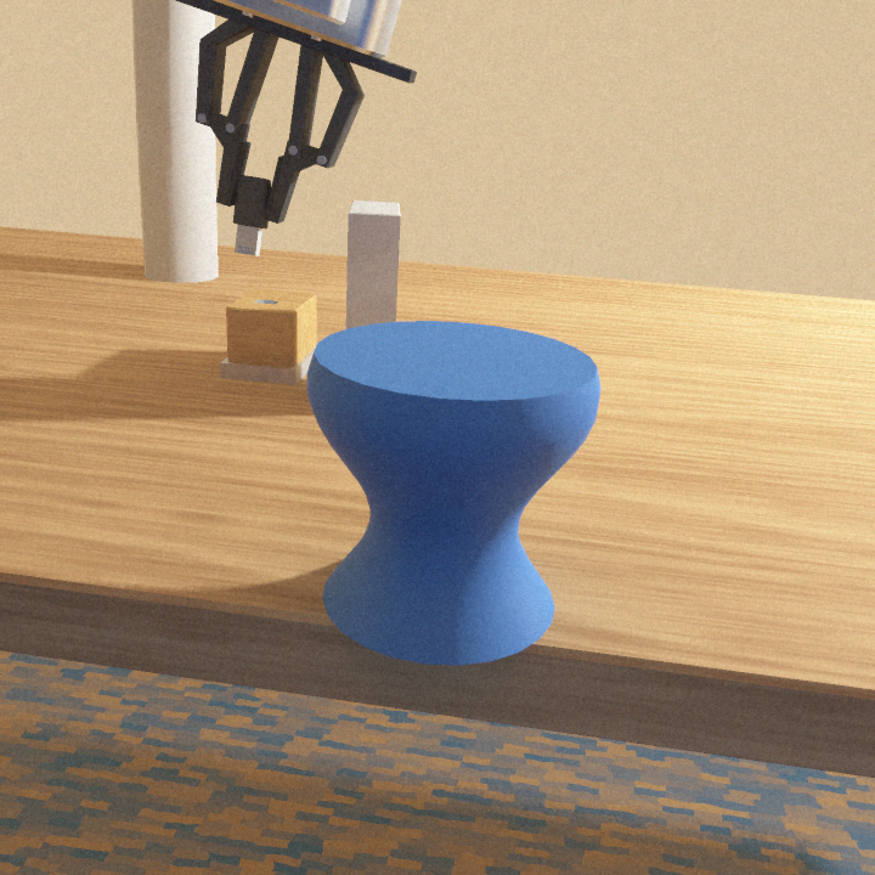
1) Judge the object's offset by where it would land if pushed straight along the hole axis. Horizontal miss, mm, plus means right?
-10 mm
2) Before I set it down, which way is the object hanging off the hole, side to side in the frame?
Left
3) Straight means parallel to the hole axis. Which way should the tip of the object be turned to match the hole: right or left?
Right
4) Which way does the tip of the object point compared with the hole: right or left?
Left
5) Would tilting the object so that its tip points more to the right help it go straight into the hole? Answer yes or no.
yes
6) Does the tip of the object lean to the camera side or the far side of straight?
It leans to the camera side, by 9°.
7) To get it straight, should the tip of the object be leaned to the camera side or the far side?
Lean it 9° to the far side.
